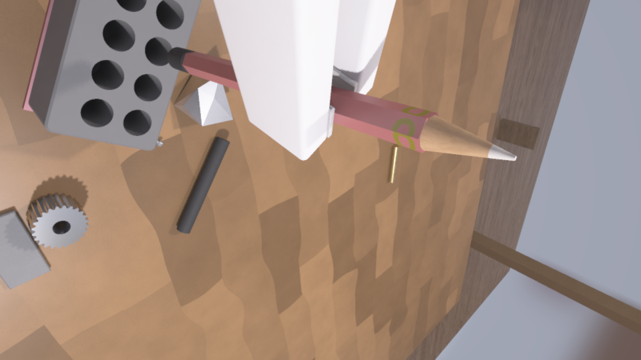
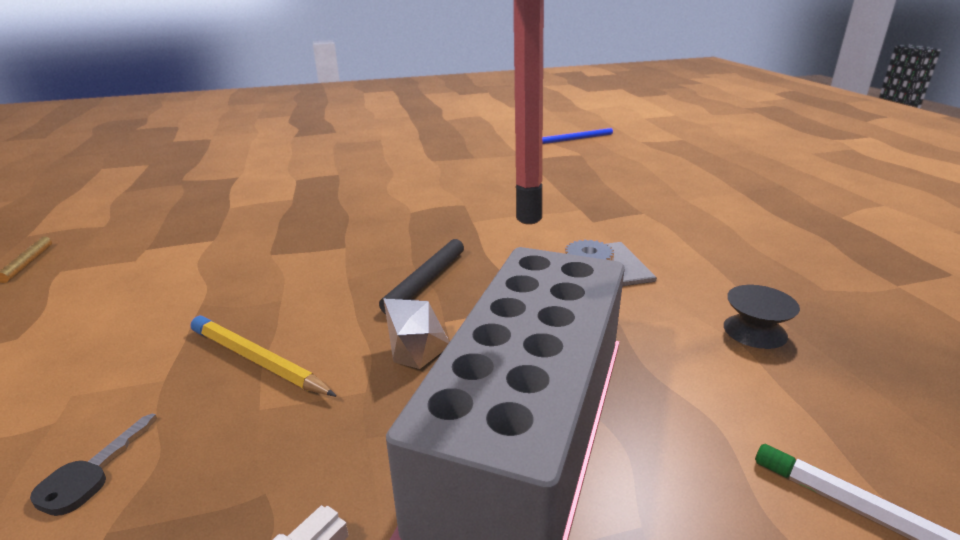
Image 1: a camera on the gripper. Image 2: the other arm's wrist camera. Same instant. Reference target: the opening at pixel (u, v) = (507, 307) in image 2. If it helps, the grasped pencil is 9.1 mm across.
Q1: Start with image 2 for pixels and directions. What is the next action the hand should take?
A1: Shift the grasped pencil 7.2 mm left and 2.0 mm away from the camera. Then slide it straight in.
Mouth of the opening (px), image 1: x=159, y=51
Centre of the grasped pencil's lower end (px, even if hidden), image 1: x=177, y=58
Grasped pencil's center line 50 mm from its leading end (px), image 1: x=244, y=77
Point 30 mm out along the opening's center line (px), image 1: x=185, y=61
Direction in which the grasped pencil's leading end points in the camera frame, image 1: [-0.70, -0.34, 0.63]
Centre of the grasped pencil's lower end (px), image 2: x=529, y=220
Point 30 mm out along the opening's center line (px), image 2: x=508, y=237
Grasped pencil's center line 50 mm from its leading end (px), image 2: x=528, y=72
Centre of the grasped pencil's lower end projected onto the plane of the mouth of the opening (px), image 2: x=526, y=310
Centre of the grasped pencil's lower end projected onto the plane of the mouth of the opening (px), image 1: x=144, y=46
